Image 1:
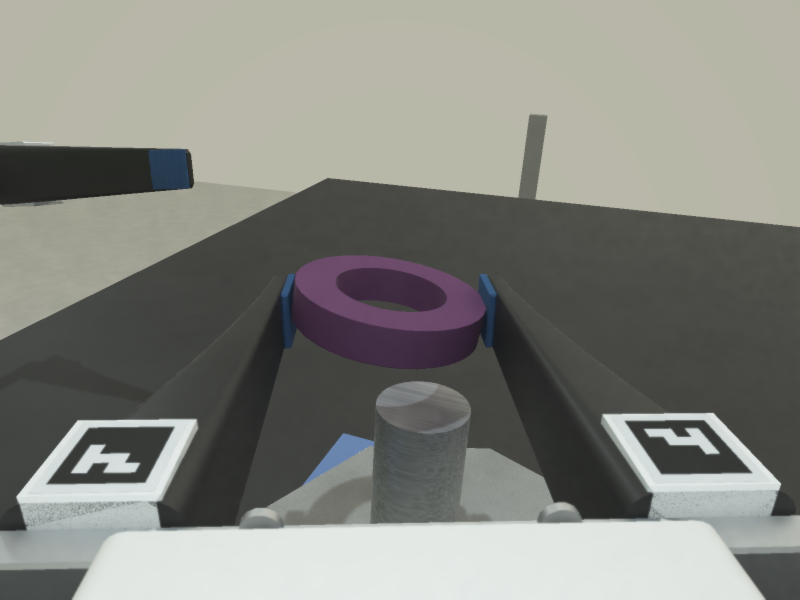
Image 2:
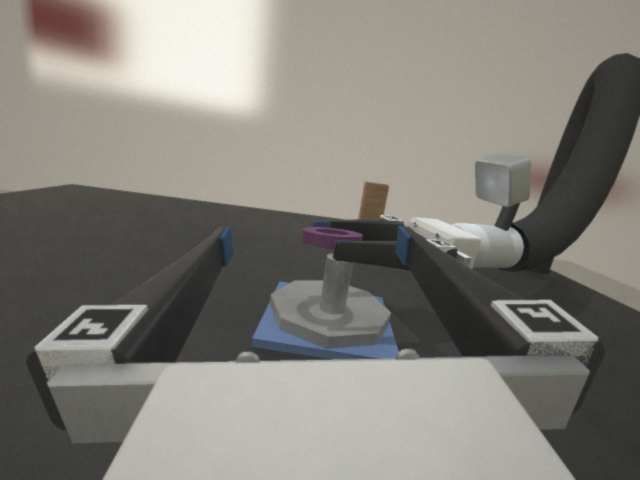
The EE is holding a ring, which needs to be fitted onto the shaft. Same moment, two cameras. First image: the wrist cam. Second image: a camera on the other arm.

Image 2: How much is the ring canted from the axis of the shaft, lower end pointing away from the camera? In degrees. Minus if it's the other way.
-6
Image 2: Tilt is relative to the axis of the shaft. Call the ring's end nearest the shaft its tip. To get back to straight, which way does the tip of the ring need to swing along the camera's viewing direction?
Away from the camera
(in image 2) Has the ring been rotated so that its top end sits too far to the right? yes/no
no
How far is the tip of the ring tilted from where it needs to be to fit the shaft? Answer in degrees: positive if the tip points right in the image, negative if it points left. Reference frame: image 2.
+3°
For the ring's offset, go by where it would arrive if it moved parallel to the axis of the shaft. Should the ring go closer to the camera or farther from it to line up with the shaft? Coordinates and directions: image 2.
Farther
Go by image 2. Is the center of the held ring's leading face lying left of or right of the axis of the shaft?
left
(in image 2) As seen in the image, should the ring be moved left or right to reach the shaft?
Right
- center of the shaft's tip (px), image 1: (423, 405)
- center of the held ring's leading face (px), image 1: (385, 322)
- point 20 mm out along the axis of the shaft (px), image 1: (429, 335)
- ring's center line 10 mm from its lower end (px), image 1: (391, 288)
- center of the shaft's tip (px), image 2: (340, 257)
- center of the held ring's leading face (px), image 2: (331, 243)
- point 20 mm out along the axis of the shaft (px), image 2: (343, 236)
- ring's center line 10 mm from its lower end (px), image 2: (332, 231)
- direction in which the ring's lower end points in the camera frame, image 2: [-0.10, 0.98, 0.16]
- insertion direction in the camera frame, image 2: [-0.14, 0.96, 0.26]
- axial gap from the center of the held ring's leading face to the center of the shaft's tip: 15.9 mm
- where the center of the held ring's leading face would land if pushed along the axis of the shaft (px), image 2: (328, 261)
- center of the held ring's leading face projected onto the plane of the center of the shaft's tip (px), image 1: (382, 374)
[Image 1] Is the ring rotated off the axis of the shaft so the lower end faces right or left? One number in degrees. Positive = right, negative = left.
-6
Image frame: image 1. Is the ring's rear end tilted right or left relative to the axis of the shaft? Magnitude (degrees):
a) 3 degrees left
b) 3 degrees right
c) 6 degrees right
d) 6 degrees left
c
